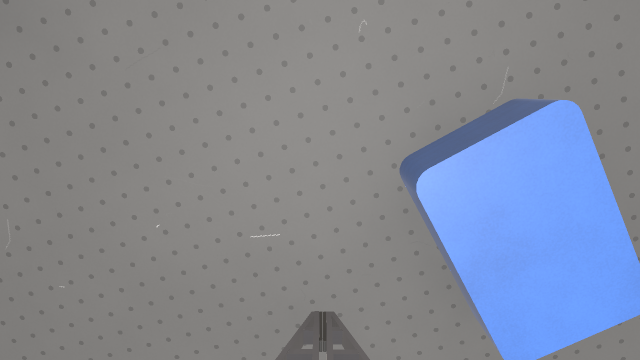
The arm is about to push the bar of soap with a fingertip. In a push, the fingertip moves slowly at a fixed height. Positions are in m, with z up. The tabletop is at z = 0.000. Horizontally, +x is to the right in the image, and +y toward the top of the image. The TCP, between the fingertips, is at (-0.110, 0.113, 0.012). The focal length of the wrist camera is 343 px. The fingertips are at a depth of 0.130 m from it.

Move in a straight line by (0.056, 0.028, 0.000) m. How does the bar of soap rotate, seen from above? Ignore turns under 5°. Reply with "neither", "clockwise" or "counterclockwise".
neither

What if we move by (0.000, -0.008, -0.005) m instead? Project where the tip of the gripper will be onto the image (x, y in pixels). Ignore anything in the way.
(322, 327)

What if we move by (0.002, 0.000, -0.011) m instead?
(328, 299)
